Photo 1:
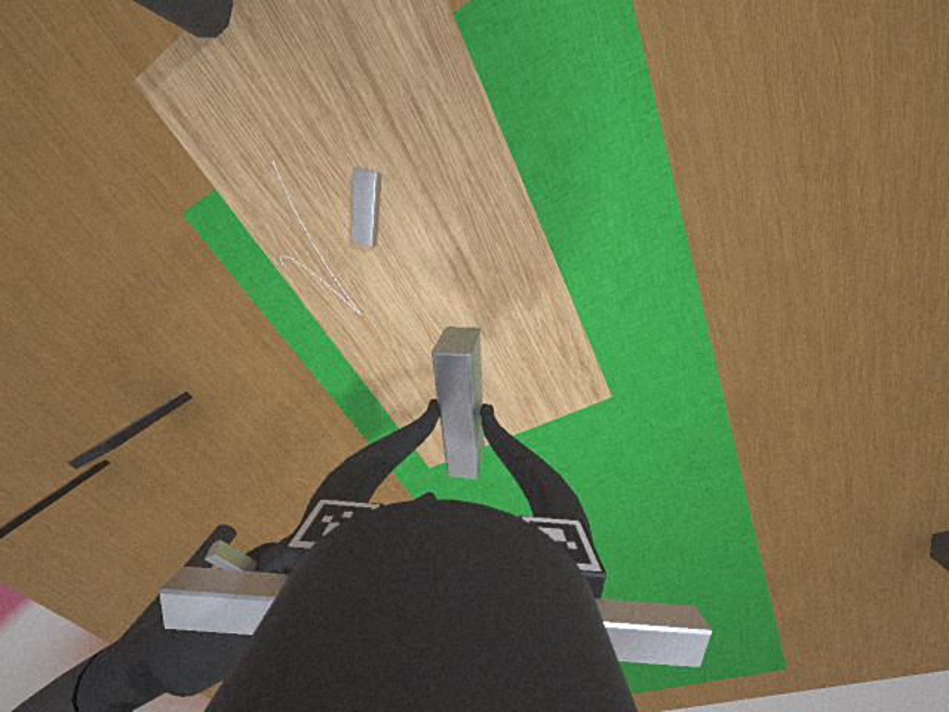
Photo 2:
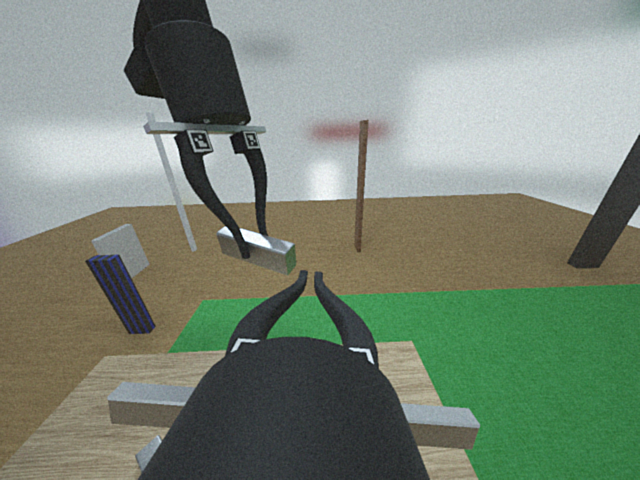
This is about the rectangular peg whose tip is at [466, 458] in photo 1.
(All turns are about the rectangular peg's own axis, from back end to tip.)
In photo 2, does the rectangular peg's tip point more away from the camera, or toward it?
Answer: toward
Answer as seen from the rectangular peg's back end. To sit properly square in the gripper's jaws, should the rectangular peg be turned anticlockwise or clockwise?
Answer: anticlockwise
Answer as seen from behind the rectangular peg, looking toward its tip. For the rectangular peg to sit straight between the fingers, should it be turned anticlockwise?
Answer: yes
